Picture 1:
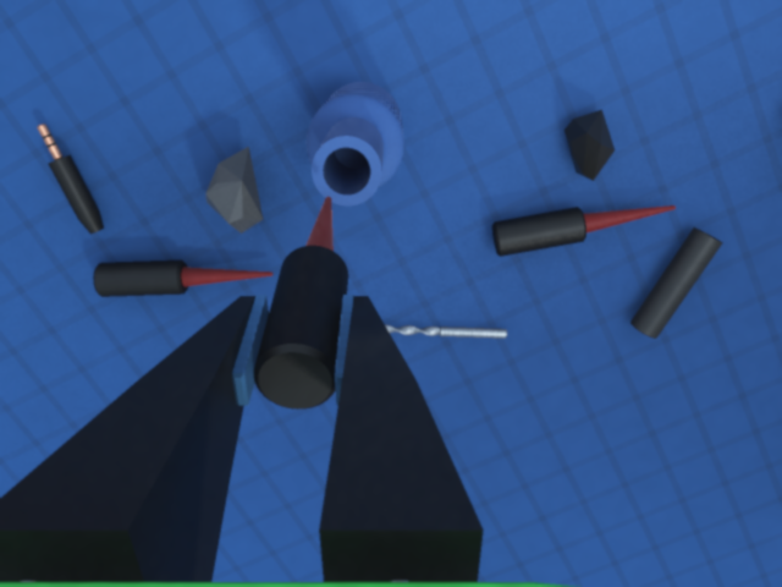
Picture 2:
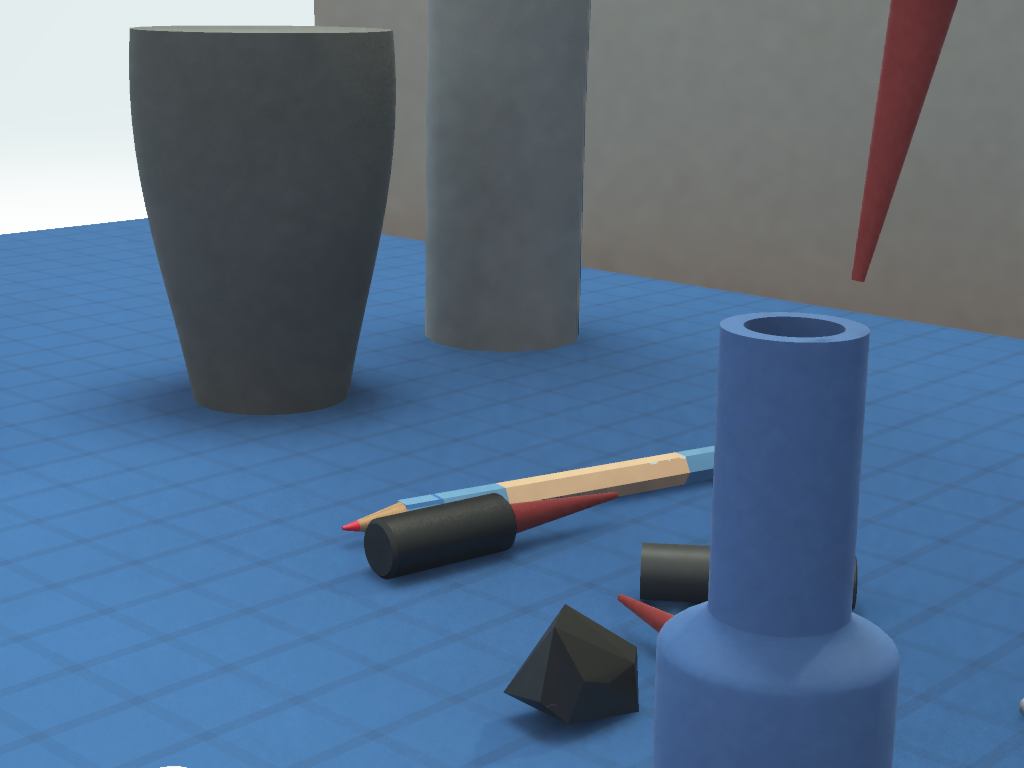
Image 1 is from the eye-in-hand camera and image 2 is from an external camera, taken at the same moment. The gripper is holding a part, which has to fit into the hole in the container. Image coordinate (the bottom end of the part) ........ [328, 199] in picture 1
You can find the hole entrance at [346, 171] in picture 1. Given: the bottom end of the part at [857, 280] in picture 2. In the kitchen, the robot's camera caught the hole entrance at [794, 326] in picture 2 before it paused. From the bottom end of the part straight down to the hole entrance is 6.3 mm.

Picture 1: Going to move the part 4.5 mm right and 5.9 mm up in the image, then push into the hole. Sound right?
No. Swing the part's back end 11.2° up in the image, pivoting on its tip. Then make that move, and slide it straight in.
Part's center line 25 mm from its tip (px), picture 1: [319, 246]
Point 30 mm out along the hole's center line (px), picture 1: [338, 198]
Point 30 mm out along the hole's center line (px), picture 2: [807, 83]
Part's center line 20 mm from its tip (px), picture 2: [895, 118]
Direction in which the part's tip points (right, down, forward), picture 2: [-0.19, 0.97, 0.17]
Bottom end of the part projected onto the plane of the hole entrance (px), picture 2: [854, 331]
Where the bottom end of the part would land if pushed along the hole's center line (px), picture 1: [330, 193]
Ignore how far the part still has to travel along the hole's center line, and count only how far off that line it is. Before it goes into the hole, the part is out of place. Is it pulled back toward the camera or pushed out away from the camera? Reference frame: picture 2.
Pulled back
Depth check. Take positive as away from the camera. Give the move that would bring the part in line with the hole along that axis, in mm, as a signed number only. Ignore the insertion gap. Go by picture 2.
+0.9
